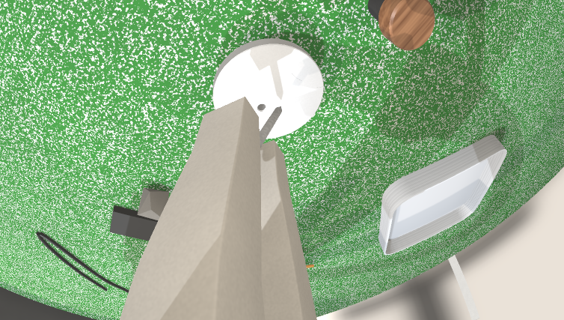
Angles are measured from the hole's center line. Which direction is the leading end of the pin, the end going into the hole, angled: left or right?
right
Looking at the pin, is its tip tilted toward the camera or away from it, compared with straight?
away
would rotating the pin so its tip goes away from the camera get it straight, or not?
no
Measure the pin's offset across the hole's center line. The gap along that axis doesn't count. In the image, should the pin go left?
Yes
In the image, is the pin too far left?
No
